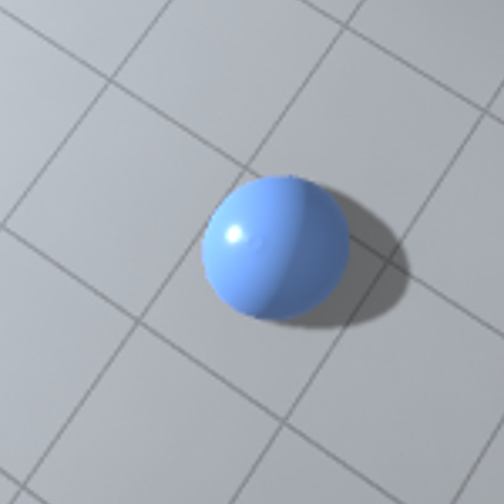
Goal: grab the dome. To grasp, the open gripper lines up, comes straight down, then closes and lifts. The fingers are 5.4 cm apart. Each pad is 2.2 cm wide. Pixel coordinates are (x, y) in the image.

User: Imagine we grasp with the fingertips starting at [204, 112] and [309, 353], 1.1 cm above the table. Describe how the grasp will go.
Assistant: It slips out of the fingers as they lift.
